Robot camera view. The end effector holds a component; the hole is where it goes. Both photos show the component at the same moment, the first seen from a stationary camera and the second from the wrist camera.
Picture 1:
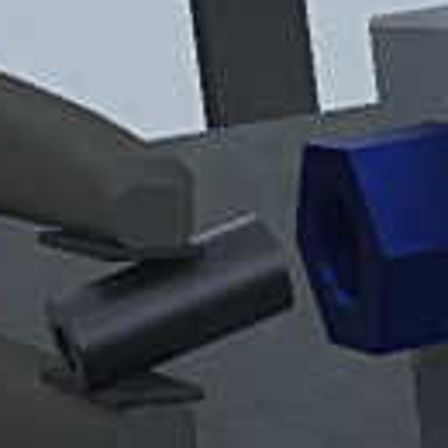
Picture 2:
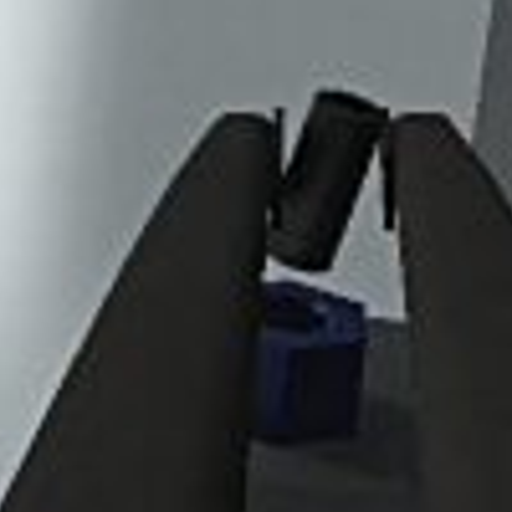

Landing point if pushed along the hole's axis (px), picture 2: (288, 308)
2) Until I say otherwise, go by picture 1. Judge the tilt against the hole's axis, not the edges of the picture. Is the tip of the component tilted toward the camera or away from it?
toward
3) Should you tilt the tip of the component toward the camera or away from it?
away
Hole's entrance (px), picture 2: (289, 312)
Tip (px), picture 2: (295, 254)
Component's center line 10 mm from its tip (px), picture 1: (139, 317)
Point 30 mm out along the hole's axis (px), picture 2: (328, 0)
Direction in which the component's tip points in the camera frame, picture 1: [0.87, -0.36, 0.34]
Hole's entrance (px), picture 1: (338, 248)
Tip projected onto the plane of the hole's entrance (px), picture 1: (343, 249)
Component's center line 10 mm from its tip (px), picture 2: (331, 159)
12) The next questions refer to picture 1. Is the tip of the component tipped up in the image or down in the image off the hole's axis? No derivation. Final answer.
Up
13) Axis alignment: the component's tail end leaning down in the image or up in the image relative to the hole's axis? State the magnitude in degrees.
12° down
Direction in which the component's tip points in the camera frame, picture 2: [-0.32, 0.92, 0.22]
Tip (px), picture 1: (270, 262)
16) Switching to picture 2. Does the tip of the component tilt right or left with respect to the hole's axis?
Left
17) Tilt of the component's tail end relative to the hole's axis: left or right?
Right
